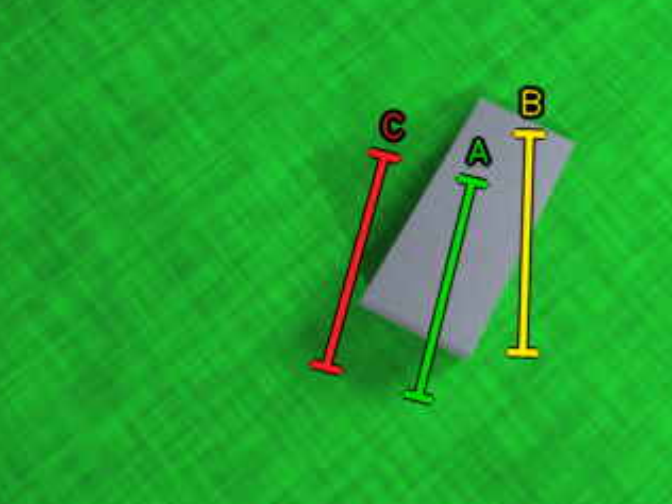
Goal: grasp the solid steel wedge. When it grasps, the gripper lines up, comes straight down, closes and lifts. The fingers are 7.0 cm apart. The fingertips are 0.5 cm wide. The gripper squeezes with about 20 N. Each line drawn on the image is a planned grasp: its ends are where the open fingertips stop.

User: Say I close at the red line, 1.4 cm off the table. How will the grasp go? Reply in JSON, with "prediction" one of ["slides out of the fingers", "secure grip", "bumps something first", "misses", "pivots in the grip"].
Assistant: {"prediction": "misses"}
